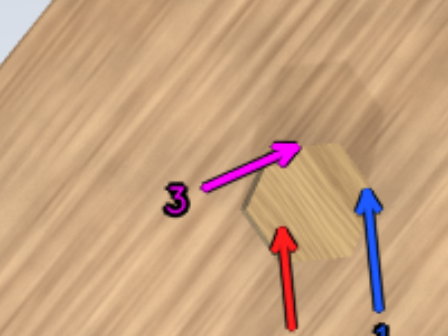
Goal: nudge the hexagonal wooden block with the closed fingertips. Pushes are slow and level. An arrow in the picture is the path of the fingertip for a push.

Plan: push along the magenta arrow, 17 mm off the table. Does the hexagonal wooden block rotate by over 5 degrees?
Yes.
